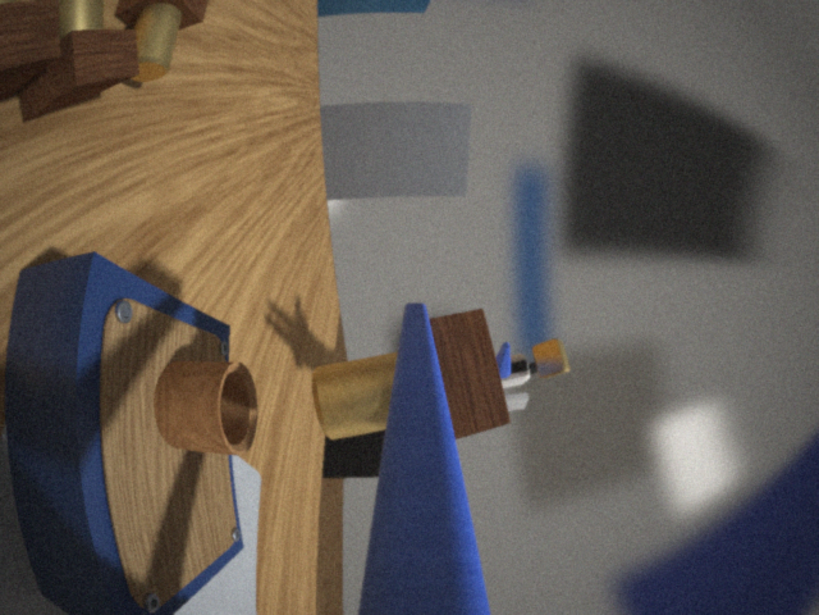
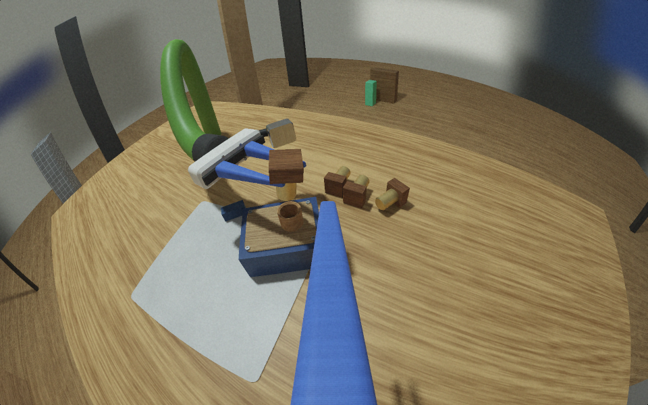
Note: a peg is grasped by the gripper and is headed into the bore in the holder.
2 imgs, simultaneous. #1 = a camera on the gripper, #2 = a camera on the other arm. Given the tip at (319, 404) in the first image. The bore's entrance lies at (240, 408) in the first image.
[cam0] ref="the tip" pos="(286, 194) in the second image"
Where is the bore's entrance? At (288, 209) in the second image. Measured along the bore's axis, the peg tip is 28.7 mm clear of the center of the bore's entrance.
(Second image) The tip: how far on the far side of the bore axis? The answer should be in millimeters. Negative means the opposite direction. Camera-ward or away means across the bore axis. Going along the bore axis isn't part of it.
-1.9

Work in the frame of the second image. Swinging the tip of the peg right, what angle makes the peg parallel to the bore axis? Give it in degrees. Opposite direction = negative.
8

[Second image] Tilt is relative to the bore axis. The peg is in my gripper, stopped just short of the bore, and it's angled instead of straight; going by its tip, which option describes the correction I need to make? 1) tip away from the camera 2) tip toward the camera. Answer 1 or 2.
2
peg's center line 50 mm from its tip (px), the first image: (460, 374)
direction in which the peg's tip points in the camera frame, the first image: [-0.97, 0.17, -0.18]
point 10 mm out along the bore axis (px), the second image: (287, 204)
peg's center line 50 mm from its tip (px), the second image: (285, 163)
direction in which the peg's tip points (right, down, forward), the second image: [-0.09, 0.68, 0.73]
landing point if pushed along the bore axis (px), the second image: (290, 210)
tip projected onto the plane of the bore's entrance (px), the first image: (242, 403)

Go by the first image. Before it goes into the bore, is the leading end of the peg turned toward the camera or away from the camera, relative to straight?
toward
